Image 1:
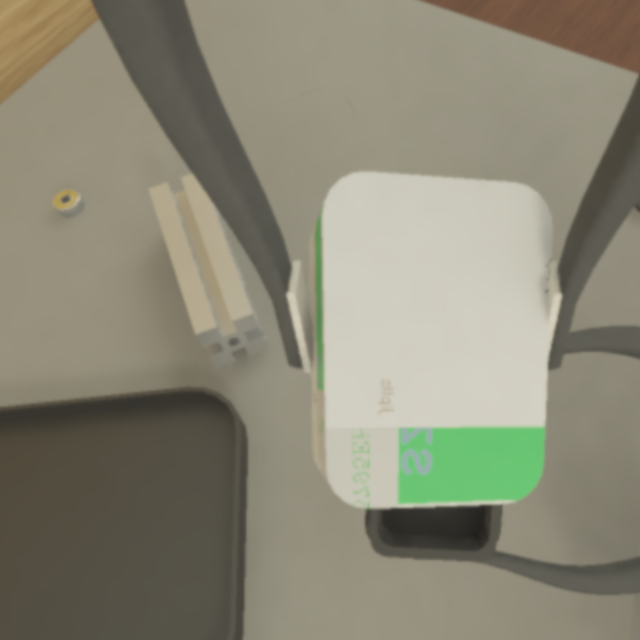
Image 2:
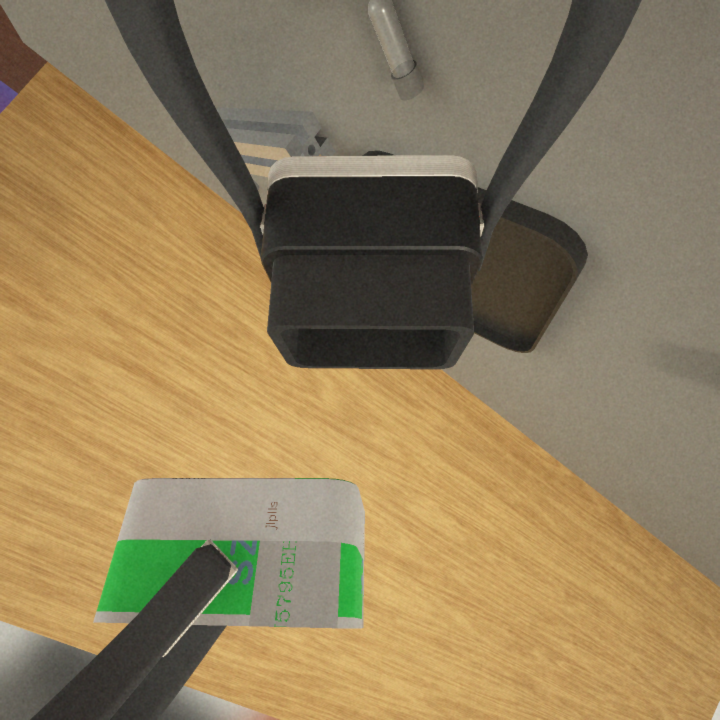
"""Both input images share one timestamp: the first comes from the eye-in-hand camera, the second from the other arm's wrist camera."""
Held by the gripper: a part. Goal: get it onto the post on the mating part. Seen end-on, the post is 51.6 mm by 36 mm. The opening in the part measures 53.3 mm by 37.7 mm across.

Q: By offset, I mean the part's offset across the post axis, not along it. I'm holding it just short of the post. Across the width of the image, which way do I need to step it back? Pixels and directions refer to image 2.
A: To the right.
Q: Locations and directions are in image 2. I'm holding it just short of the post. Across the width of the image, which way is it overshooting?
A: To the left.
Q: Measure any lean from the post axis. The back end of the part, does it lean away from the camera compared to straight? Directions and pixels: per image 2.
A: No
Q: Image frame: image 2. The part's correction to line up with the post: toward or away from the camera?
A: Toward
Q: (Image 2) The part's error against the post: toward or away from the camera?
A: Away
